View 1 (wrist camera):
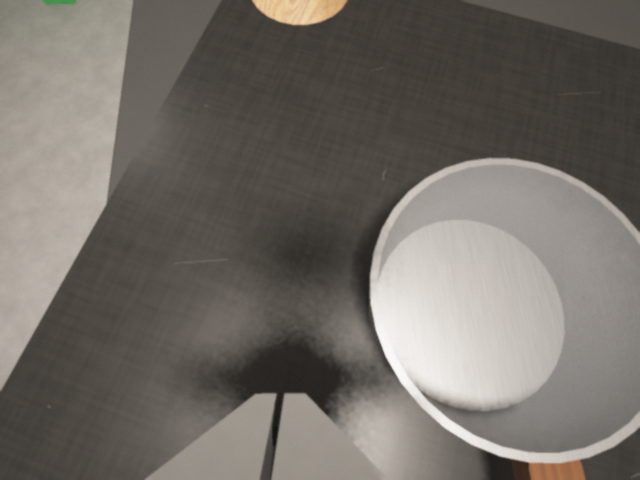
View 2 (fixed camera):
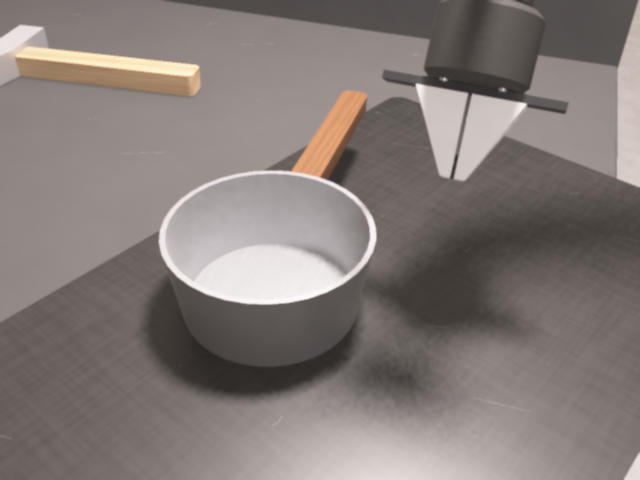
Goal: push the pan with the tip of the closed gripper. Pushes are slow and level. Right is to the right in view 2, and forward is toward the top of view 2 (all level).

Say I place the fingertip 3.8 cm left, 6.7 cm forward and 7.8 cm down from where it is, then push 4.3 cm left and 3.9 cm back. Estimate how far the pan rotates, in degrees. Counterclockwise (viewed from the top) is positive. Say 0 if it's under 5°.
0
